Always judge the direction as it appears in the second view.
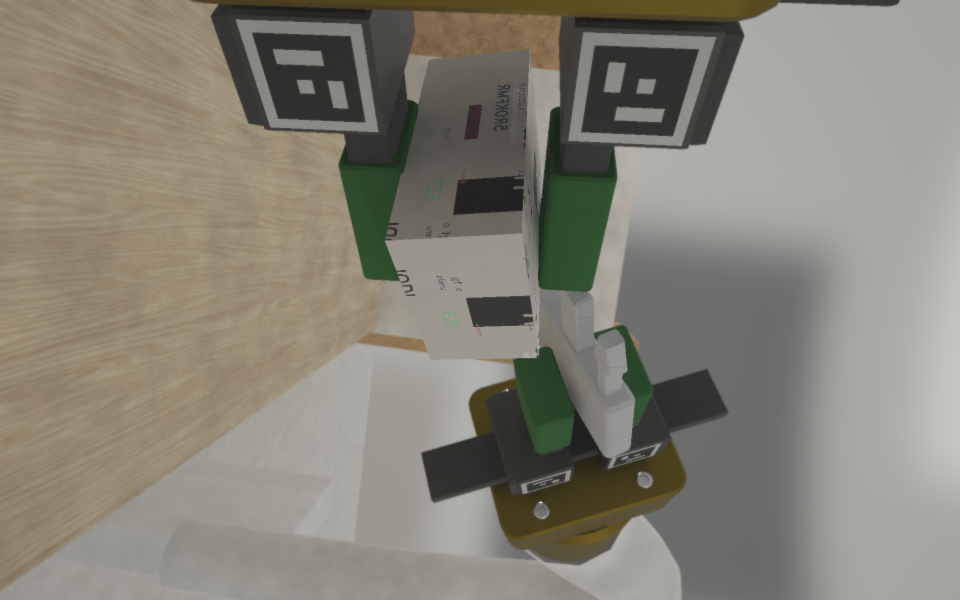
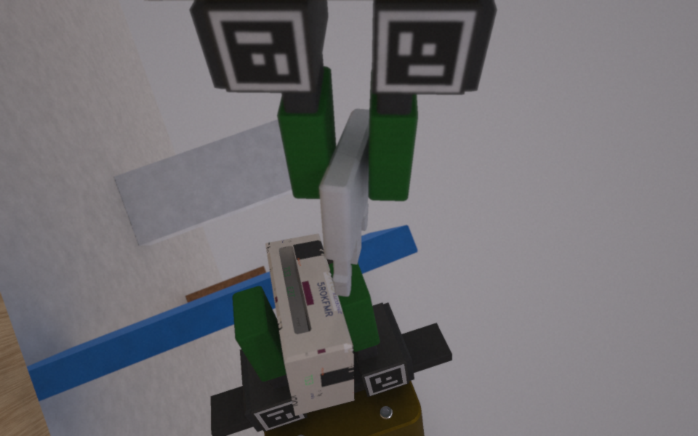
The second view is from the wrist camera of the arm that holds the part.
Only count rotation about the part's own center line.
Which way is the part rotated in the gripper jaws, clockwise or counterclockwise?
clockwise
